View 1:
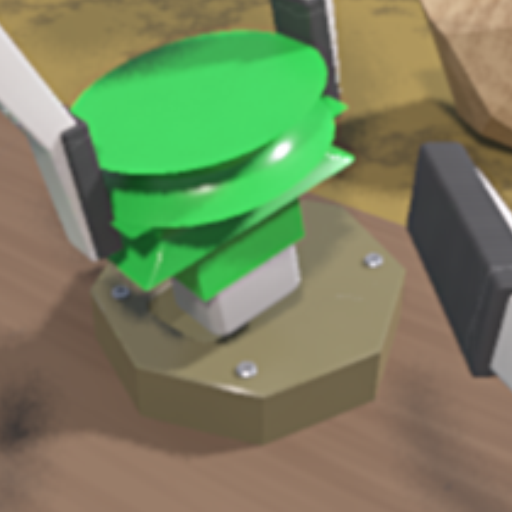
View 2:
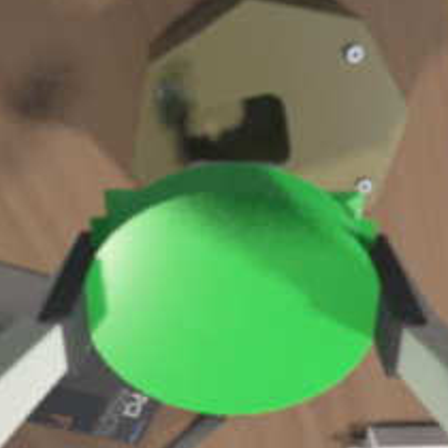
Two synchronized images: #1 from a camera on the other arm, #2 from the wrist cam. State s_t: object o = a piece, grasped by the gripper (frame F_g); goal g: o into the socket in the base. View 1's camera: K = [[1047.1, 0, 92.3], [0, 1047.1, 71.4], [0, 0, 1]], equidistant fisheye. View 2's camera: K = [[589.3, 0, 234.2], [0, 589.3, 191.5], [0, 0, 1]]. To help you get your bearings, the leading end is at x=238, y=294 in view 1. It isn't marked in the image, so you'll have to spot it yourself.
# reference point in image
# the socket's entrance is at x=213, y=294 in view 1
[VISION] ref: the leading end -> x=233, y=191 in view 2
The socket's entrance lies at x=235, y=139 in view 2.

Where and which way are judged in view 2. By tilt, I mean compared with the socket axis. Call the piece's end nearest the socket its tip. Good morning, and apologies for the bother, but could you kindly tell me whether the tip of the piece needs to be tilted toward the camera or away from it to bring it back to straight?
Toward
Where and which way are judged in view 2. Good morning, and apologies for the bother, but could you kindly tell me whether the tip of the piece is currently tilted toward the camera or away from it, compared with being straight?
Away
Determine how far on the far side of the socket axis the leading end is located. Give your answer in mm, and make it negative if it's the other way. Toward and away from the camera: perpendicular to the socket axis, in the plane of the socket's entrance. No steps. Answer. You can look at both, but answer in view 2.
+11
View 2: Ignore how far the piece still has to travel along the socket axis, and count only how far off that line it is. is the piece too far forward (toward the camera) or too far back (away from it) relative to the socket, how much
too far back, 11 mm
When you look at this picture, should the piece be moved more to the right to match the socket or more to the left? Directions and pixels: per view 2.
right
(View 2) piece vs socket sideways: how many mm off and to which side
4 mm, left
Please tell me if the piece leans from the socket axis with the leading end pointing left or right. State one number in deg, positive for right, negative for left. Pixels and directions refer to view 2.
+5
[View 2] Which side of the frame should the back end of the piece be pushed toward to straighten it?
Right
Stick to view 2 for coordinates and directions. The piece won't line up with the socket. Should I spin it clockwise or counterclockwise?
Spin it 11° counterclockwise.
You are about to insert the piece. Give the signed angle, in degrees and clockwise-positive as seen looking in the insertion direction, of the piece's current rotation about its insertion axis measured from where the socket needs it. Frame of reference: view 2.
+11°
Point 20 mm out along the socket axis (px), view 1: x=211, y=230
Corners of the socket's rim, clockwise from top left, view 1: x=140, y=305, x=219, y=248, x=285, y=283, x=207, y=346
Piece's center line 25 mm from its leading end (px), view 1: x=220, y=210
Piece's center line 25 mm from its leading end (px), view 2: x=232, y=236
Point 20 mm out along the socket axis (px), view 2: x=244, y=173
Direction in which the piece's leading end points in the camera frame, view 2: [0.00, -0.42, 0.91]
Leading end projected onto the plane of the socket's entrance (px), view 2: x=229, y=176
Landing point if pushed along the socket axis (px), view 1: x=238, y=322
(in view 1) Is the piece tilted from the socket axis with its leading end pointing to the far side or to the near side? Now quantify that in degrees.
0°
